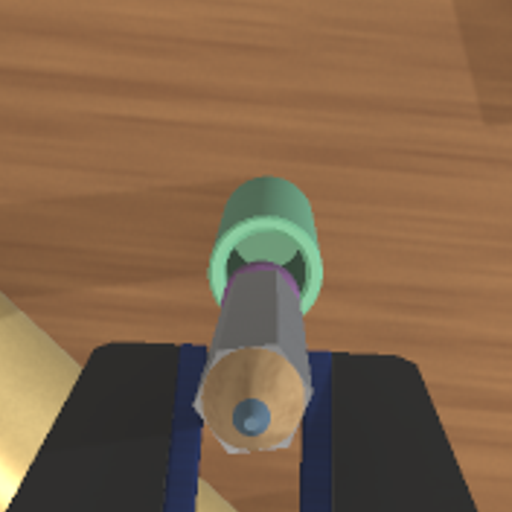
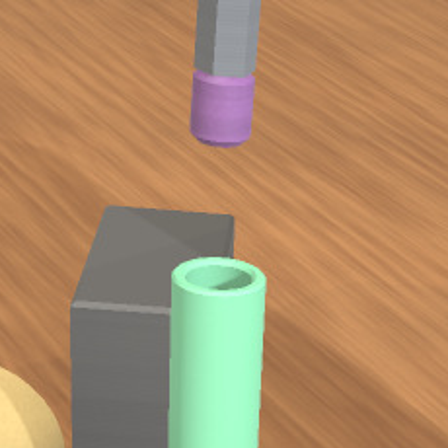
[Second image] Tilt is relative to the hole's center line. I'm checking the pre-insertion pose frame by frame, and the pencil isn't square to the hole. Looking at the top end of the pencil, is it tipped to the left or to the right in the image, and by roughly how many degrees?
To the right, about 2.1°

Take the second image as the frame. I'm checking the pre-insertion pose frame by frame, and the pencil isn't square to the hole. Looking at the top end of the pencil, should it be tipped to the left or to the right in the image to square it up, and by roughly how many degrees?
To the left, about 2.1°
